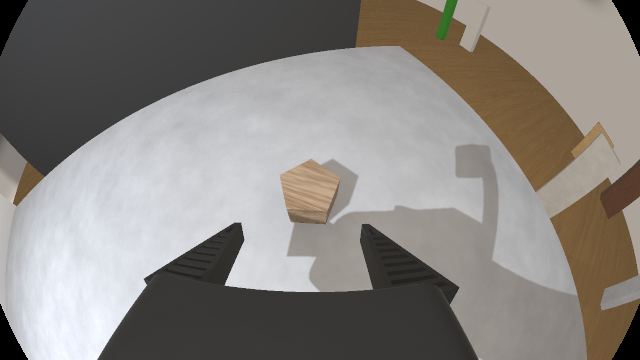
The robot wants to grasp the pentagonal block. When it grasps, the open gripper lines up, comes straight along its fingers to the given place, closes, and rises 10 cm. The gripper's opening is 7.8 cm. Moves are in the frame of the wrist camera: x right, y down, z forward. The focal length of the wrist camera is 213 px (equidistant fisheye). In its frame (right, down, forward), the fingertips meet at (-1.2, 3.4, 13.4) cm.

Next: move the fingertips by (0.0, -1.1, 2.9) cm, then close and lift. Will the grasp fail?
Yes

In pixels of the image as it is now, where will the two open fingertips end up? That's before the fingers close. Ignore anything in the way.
(254, 209) and (353, 210)

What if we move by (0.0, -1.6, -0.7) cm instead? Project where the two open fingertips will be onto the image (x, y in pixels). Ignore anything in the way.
(237, 208) and (363, 209)

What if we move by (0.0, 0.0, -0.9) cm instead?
(238, 234) and (363, 236)
